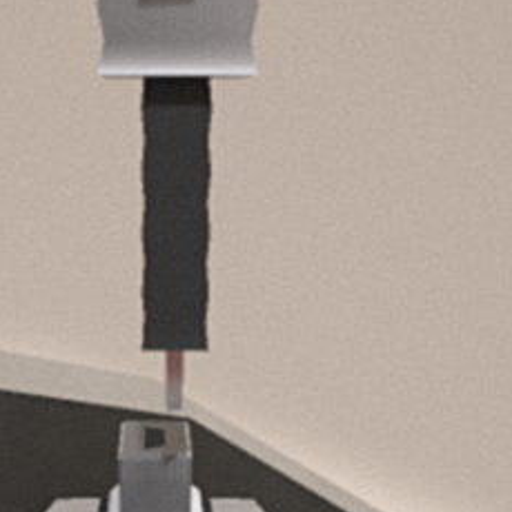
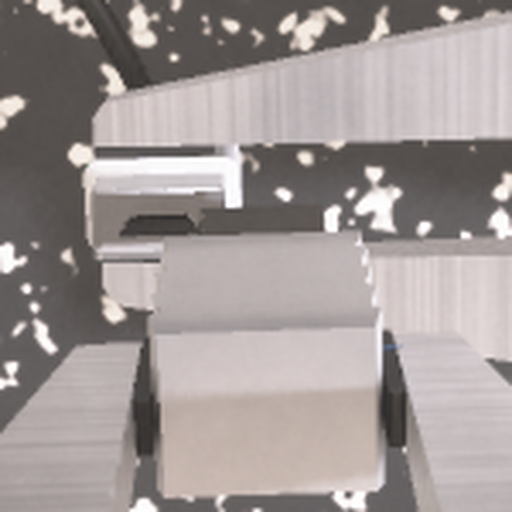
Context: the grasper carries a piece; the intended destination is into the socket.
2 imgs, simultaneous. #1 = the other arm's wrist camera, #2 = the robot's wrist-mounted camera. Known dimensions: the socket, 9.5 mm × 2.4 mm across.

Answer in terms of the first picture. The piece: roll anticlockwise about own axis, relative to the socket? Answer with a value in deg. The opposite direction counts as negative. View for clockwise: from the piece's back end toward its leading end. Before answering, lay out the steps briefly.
Across its leading end, its midline runs from (166, 403) to (180, 403)
Matched to the socket, that would run from (166, 403) to (180, 403)
So it's rolled about 0°
Final answer: 0
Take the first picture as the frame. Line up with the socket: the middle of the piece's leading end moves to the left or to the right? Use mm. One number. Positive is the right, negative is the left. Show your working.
Leading end at (173, 403), socket at (155, 437)
Gap along the axis ≈ 7.3 mm
Pushed straight in, it lands at (173, 468)
Its miss has a component of 18.3 px to the right
Scale that way ≈ 8.79 px/mm
Offset = 18.3 / 8.79 = 2.1 mm
Final answer: -2.1
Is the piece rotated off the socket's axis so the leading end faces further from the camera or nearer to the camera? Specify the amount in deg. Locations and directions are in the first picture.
0 degrees
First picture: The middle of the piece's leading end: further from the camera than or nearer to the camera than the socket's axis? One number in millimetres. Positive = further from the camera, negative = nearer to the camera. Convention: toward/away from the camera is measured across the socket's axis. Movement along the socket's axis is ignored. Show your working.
The first picture: leading end at (173, 403), socket at (155, 437)
The second picture: leading end at (262, 220), socket at (159, 225)
Let g be the gap along the axis, d the offset away from the first picture's camera, and s the offset to the right in the first picture
s ≈ 2.1 mm
In the first picture it looks 3.6 mm out along the axis: 0.96 g + 0.29 d = 3.6
In the second picture it looks 10.9 mm across the axis (right is positive): -0.97 d - 0.23 s = 10.9
Solving: g = 7.3 mm, d = -11.7 mm
Final answer: -11.7
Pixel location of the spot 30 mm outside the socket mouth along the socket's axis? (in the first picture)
(155, 177)
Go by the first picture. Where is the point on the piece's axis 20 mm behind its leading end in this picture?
(174, 212)
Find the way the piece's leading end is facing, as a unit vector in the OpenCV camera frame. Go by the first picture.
[0.00, 0.95, 0.31]
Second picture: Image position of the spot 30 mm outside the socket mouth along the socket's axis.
(143, 302)
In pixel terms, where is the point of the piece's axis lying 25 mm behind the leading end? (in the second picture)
(264, 285)
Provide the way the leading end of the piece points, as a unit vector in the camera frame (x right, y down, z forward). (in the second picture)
[0.00, -0.29, 0.96]
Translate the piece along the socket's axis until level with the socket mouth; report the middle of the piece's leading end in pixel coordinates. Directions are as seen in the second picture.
(261, 204)
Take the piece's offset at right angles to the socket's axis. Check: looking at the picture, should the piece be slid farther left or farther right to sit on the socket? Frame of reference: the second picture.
Farther left
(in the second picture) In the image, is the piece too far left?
No
